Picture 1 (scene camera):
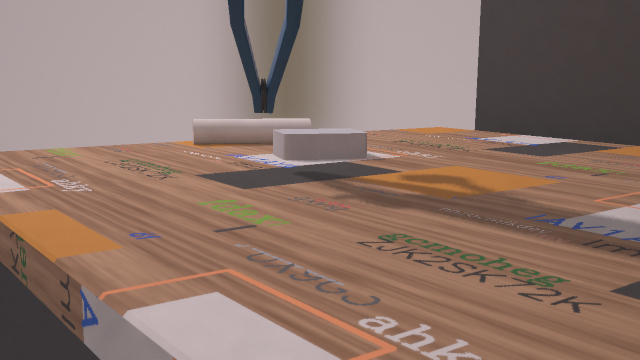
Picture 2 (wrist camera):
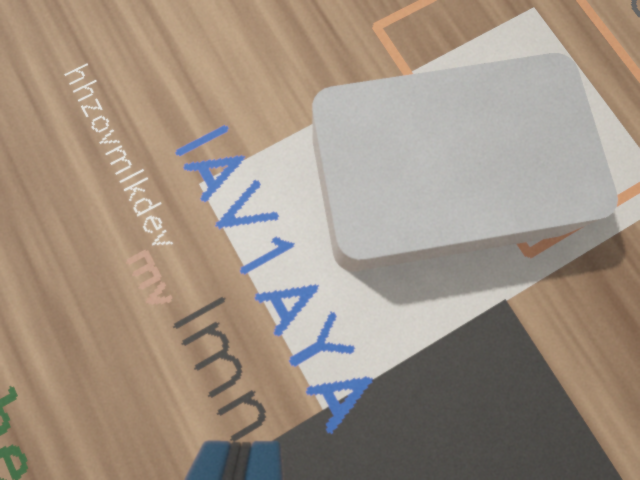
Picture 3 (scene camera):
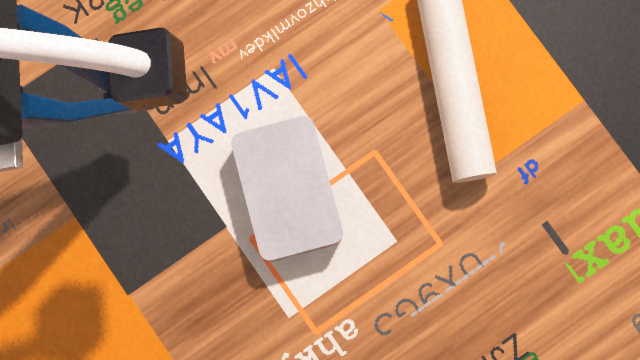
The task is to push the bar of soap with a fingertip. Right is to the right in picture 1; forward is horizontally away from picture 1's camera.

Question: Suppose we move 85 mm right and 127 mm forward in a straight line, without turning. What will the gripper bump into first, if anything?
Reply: Nothing
